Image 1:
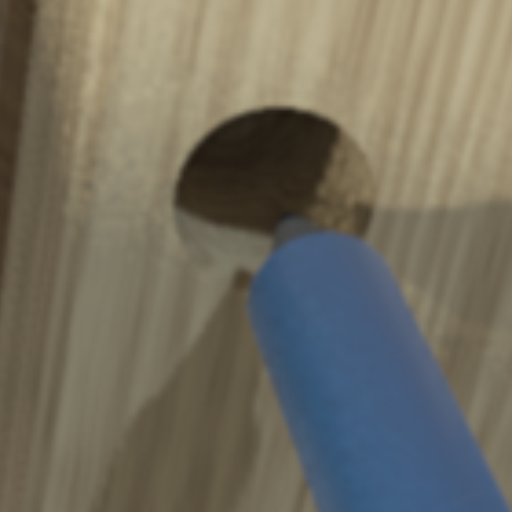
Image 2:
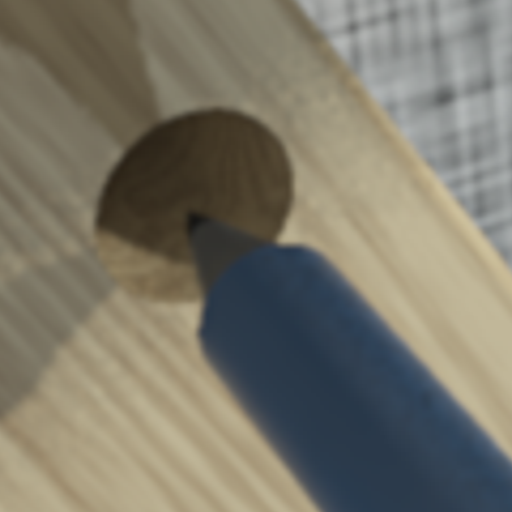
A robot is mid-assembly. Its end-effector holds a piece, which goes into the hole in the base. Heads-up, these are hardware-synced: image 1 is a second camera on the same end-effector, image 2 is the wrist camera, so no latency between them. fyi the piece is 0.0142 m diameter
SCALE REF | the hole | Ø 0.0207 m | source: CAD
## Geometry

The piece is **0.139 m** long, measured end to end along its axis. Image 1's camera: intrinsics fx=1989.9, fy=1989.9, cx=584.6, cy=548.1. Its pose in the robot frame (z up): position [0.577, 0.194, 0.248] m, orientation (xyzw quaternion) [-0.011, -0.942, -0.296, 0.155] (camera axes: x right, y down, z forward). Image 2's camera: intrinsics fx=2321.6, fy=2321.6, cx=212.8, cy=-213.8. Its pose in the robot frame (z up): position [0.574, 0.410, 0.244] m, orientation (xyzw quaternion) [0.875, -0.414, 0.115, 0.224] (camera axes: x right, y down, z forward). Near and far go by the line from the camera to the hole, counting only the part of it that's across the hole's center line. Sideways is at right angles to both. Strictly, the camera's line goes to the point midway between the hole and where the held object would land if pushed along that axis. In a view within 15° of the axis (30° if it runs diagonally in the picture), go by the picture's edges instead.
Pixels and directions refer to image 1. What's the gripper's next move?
It's lined up and straight, so slide it straight in.
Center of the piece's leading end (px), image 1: (286, 217)
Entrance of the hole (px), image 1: (275, 202)
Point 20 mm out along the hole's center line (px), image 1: (313, 291)
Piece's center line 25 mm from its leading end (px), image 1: (336, 333)
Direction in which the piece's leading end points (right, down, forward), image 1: [-0.30, -0.55, 0.78]
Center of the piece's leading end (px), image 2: (190, 217)
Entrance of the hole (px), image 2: (196, 207)
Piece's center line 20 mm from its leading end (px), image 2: (278, 323)
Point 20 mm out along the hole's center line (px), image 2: (283, 310)
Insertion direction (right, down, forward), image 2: [-0.39, -0.30, 0.87]
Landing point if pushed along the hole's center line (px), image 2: (183, 209)
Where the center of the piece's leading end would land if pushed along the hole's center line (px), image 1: (283, 210)
